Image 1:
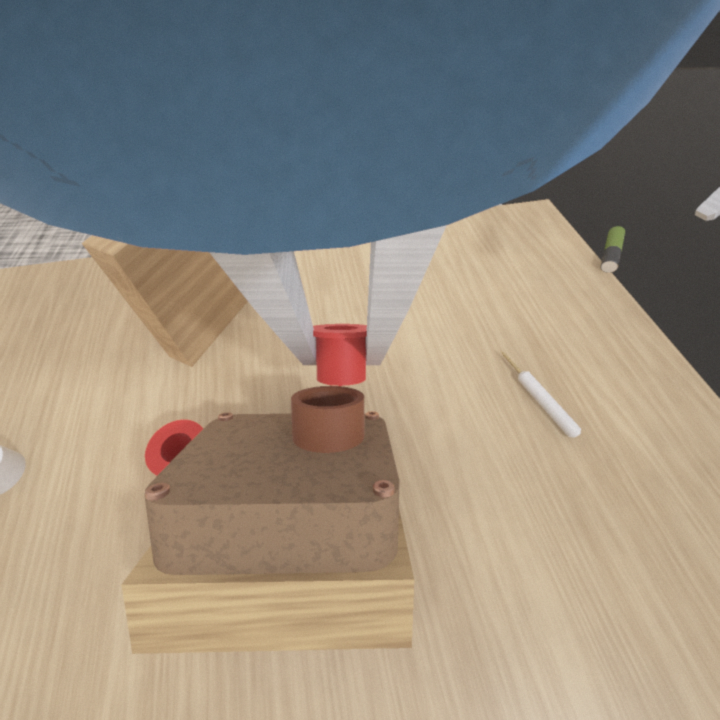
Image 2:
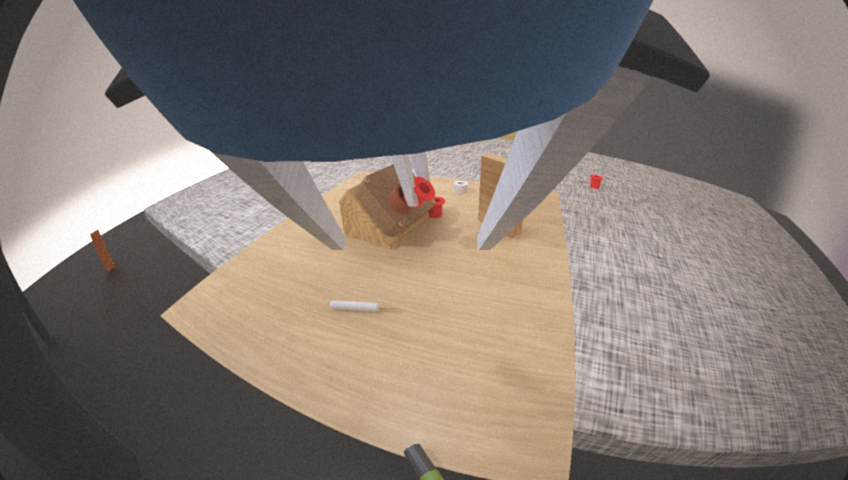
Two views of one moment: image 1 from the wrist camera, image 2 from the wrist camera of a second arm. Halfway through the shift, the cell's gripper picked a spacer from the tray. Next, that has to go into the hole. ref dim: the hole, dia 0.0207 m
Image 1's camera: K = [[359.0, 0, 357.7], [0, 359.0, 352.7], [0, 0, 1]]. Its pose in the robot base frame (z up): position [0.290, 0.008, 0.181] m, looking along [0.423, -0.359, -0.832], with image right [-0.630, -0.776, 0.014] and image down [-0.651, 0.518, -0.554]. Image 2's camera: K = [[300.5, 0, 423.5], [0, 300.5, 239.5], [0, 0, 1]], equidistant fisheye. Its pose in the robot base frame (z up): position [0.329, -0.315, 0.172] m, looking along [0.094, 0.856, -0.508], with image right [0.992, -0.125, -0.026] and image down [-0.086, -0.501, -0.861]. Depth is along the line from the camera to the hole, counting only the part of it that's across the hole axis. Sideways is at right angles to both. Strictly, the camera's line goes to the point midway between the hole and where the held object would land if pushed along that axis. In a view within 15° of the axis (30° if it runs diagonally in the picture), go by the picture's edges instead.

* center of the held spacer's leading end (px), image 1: (341,378)
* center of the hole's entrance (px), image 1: (327,396)
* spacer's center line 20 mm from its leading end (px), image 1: (340,329)
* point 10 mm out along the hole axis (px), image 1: (327,371)
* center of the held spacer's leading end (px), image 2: (412,199)
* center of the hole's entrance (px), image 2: (407,194)
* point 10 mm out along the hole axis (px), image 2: (413,189)
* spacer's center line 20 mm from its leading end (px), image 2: (423,188)
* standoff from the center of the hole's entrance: 5.0 mm
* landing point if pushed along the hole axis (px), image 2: (409,201)
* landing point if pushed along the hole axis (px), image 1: (341,390)

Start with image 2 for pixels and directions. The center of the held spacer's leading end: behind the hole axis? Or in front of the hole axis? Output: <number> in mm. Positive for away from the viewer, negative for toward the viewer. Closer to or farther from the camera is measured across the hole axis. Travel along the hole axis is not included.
-6.1

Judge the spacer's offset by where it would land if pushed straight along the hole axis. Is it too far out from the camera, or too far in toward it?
Too far in toward the camera, 6.1 mm.

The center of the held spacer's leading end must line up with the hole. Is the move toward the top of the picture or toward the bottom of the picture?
up

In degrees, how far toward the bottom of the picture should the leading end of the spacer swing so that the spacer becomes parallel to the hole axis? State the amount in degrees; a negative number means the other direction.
0.0

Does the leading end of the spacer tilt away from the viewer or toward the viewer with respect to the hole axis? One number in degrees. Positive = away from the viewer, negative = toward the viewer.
0.0

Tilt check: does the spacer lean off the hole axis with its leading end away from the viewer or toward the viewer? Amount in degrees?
0.0 degrees

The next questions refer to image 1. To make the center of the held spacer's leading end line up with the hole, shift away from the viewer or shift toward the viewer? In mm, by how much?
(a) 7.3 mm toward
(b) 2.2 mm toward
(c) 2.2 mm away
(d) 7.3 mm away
a
